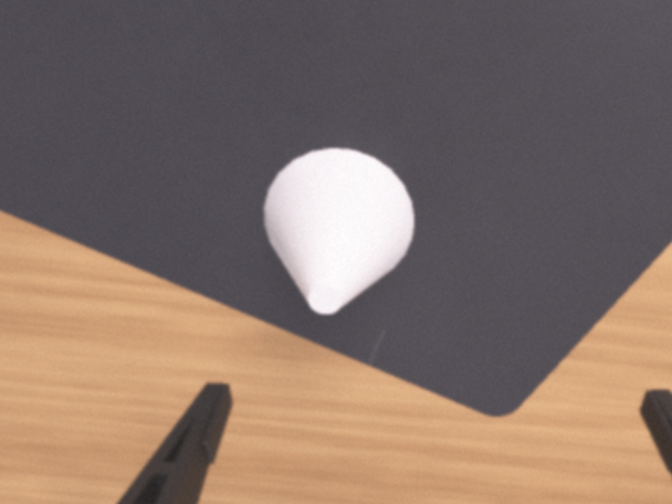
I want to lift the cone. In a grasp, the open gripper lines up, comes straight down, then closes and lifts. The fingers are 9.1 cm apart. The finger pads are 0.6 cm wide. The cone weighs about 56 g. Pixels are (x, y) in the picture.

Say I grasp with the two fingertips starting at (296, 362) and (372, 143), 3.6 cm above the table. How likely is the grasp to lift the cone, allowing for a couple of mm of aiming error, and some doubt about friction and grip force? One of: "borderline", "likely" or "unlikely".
likely
